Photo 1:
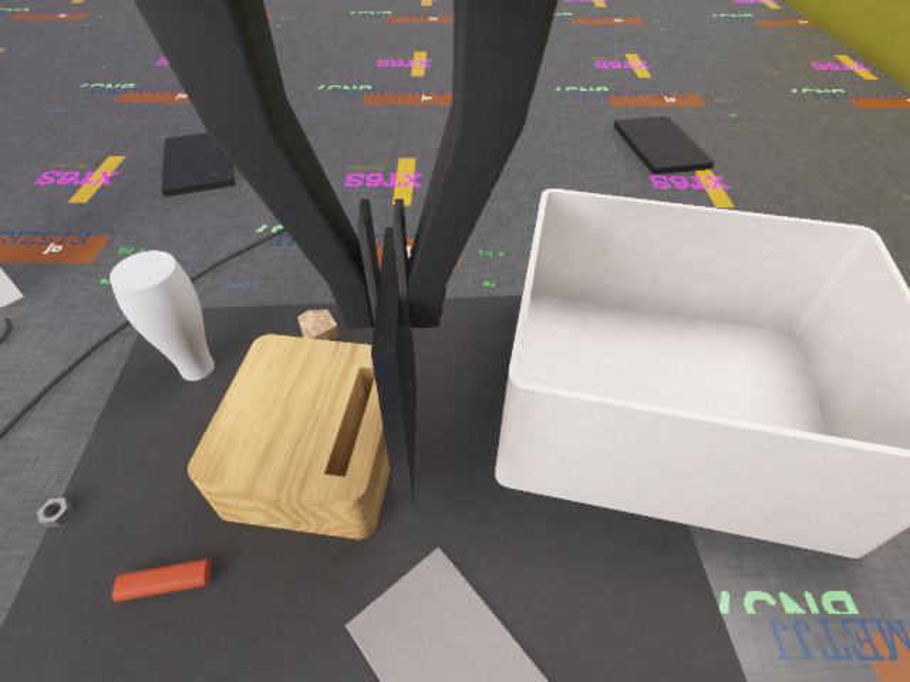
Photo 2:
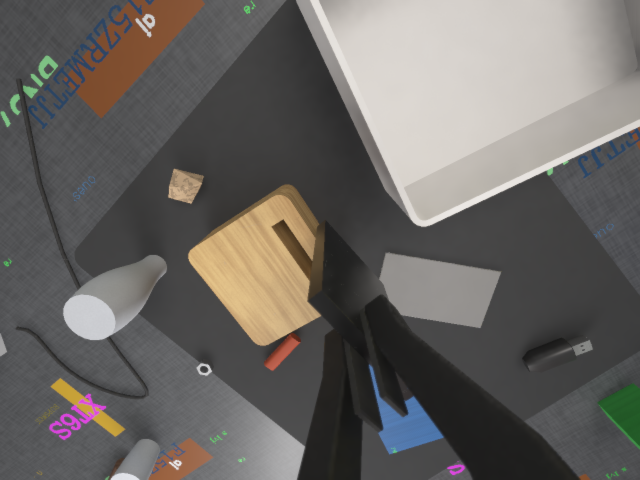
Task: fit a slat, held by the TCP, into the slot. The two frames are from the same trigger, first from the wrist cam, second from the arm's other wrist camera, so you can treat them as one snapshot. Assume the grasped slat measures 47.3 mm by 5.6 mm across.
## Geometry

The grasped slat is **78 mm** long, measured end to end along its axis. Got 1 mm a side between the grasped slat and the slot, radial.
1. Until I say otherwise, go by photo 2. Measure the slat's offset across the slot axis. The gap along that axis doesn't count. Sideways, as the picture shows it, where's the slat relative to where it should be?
Too far right
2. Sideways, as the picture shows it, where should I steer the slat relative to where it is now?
Further left
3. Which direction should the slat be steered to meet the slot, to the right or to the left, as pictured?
It should be steered to the left.
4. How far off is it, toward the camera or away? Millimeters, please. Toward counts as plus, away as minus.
+4.5 mm
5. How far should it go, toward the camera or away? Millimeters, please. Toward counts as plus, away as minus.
-4.5 mm
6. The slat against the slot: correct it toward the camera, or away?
away
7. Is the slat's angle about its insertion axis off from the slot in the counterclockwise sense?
Yes.
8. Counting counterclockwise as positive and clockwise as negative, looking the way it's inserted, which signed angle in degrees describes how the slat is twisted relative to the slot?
9°
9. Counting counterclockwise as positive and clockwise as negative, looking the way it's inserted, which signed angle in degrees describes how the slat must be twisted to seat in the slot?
-9°
